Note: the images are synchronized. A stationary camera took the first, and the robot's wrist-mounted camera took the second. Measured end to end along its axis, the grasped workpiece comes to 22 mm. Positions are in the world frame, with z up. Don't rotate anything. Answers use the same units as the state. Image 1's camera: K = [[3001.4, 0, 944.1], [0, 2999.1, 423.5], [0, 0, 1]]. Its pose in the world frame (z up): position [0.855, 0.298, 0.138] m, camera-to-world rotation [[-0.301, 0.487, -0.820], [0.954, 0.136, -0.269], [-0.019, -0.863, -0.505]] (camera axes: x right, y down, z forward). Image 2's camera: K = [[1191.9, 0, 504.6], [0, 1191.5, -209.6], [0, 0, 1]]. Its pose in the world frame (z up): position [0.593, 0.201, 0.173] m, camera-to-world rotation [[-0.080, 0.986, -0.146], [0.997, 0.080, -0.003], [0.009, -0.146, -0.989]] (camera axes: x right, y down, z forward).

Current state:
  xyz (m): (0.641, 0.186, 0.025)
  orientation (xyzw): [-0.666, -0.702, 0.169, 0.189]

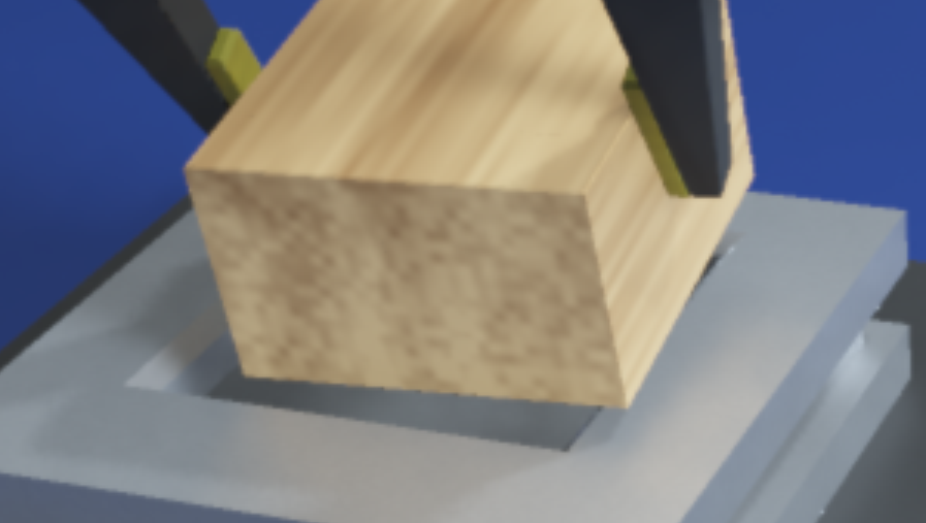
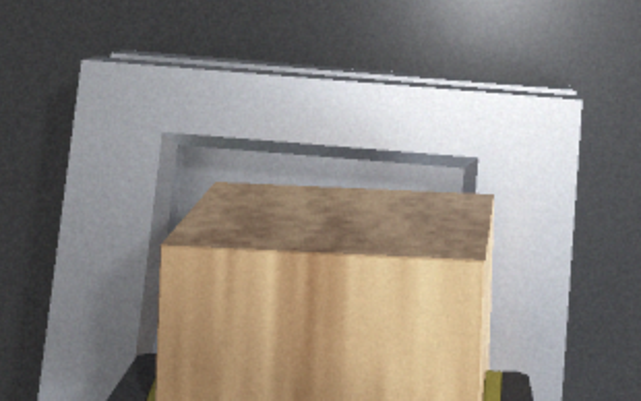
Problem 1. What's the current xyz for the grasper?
(0.641, 0.186, 0.025)
